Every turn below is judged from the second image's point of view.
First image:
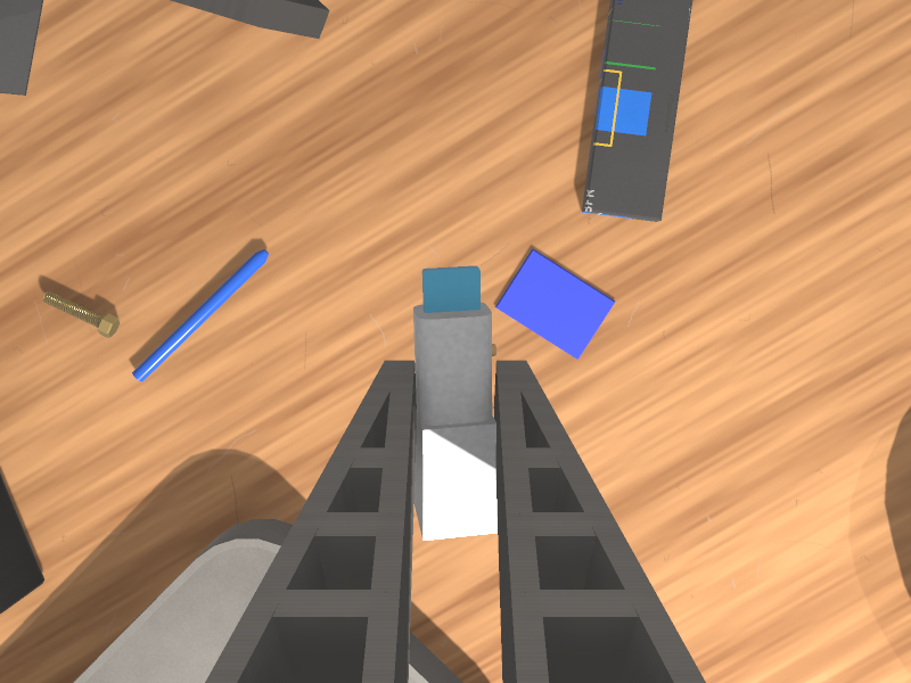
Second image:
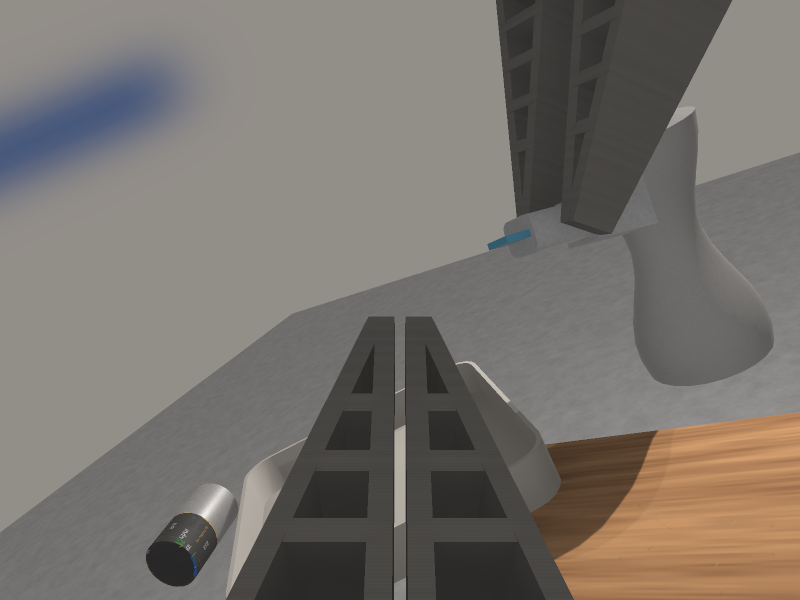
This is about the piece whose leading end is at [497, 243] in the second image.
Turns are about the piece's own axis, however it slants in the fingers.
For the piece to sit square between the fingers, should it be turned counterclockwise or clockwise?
clockwise
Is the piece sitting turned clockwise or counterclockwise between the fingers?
counterclockwise
